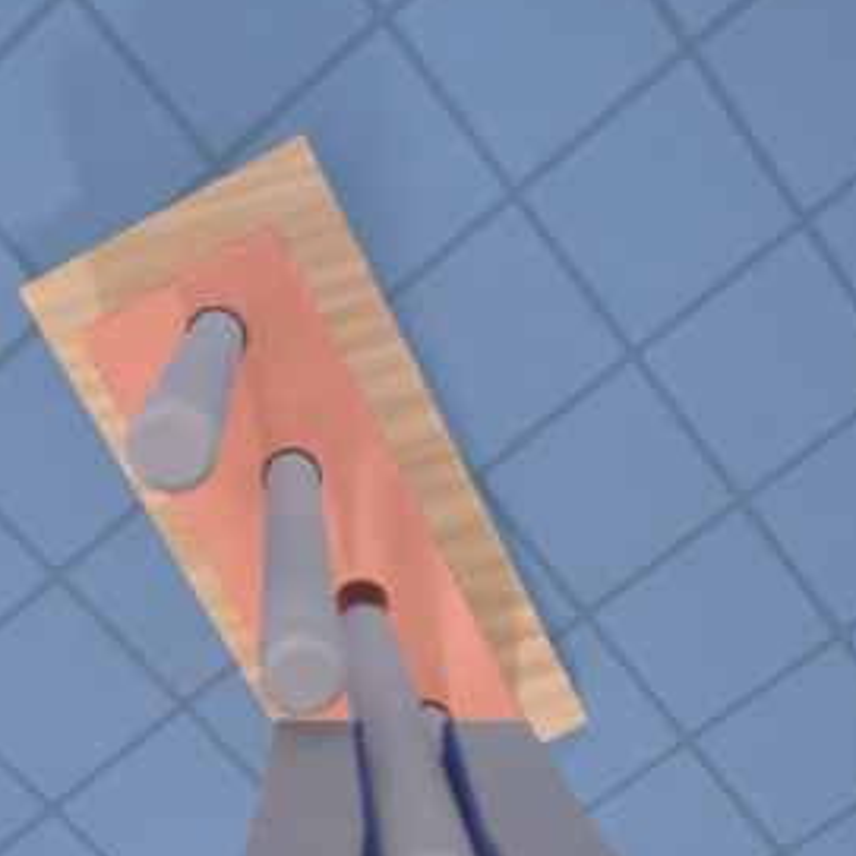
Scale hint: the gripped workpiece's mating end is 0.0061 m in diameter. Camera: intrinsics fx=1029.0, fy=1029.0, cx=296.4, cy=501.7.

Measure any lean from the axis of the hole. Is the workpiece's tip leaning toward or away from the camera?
It's leaning away from the camera.
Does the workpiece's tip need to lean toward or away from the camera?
It needs to lean toward the camera.
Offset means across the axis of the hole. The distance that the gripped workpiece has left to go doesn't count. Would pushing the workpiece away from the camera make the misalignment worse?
No
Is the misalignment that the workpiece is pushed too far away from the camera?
No
